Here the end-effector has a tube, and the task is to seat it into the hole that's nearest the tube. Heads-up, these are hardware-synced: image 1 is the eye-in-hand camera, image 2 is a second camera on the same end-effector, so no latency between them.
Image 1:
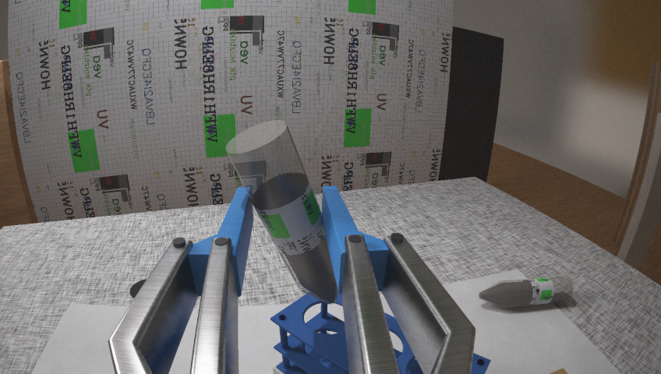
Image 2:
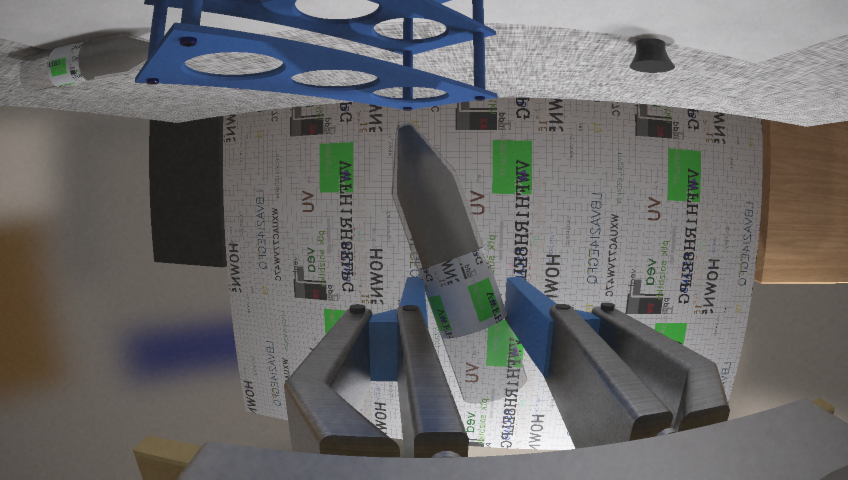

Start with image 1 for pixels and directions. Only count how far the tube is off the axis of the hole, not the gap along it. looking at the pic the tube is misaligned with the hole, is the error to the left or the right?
to the right

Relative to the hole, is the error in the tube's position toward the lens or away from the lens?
Away from the lens

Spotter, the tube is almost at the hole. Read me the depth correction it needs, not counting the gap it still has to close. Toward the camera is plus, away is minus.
+1.7 mm

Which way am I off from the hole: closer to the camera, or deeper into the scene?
Deeper into the scene.

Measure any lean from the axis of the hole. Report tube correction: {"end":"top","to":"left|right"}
{"end":"top","to":"right"}

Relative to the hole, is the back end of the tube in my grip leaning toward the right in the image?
No

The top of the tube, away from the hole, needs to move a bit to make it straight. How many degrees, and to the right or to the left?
18° to the right

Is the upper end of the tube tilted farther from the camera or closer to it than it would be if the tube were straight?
closer

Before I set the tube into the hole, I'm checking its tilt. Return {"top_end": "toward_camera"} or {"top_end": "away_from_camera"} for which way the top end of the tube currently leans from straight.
{"top_end": "toward_camera"}
